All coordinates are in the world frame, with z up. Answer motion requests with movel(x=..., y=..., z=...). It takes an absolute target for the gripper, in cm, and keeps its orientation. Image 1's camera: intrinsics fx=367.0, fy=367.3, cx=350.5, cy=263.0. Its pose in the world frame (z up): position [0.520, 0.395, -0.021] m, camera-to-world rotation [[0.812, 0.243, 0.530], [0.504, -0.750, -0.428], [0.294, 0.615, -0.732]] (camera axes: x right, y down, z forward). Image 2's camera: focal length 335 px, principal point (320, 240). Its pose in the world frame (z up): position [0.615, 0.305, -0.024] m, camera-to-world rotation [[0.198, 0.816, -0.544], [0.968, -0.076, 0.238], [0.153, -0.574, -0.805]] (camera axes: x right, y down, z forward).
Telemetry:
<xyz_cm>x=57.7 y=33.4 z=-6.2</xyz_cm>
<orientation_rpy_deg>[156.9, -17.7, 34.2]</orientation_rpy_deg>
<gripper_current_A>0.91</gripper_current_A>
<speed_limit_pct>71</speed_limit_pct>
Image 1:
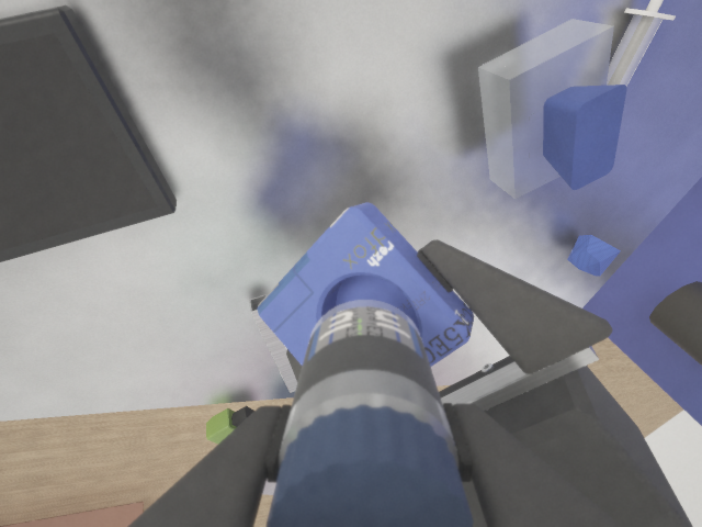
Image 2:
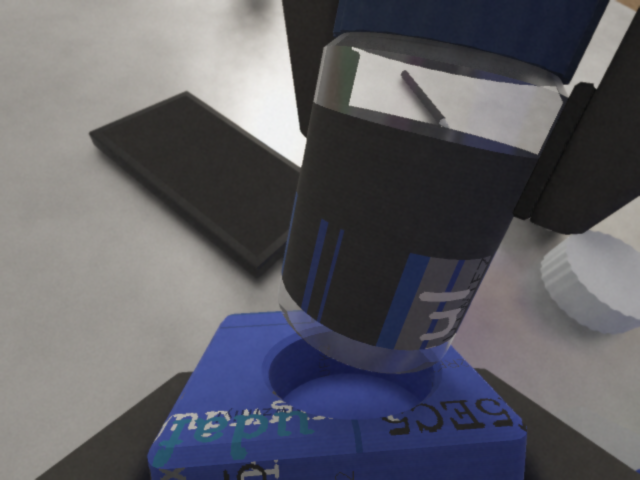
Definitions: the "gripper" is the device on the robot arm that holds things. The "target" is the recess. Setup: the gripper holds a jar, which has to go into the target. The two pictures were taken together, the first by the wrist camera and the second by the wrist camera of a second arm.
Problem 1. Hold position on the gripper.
movel(x=57.7, y=33.4, z=-6.2)
